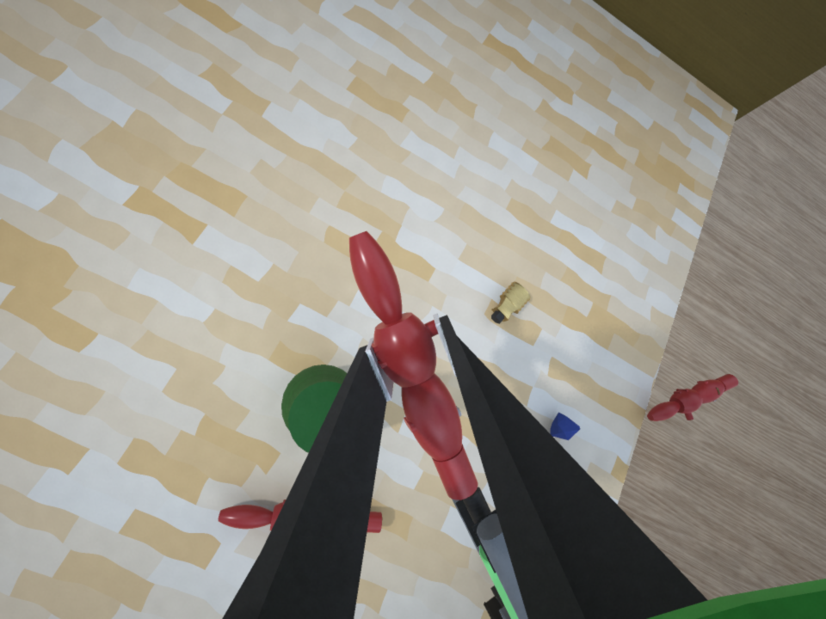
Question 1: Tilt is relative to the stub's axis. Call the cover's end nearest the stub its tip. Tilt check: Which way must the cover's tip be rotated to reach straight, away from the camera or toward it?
The tip must be rotated 3.2° away from the camera.

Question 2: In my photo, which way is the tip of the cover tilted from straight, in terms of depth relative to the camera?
Toward the camera

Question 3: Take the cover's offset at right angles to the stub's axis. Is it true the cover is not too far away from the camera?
Yes

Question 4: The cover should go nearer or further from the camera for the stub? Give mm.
Further, 9 mm.

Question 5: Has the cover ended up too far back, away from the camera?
No

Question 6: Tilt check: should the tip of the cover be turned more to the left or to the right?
right

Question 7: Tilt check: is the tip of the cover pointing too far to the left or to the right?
left

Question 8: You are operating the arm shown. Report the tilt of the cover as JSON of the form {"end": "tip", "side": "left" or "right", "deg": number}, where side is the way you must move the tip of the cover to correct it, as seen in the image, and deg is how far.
{"end": "tip", "side": "right", "deg": 2.9}
